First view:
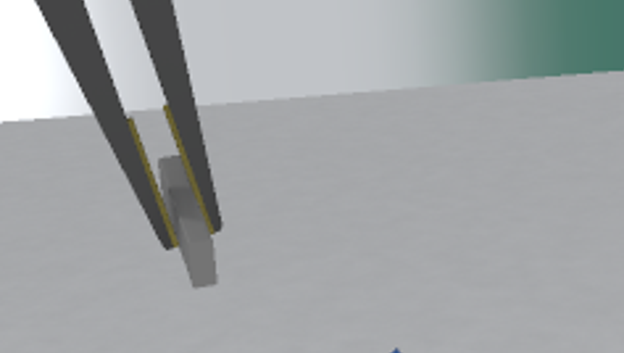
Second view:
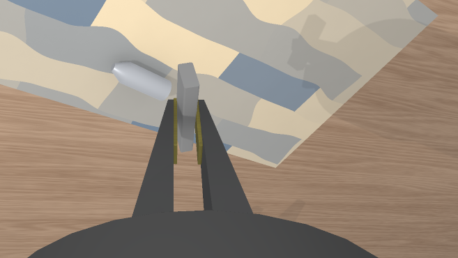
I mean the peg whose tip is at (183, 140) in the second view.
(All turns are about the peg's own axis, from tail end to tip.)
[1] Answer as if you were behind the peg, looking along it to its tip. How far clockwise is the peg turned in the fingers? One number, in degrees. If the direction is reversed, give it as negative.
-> -12
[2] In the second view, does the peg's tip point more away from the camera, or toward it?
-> Away
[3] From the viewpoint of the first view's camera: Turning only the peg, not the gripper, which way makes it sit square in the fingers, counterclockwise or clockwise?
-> Counterclockwise
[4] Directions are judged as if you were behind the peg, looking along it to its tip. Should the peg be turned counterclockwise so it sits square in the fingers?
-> No
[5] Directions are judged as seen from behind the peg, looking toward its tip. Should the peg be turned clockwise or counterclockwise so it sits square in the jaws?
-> Clockwise
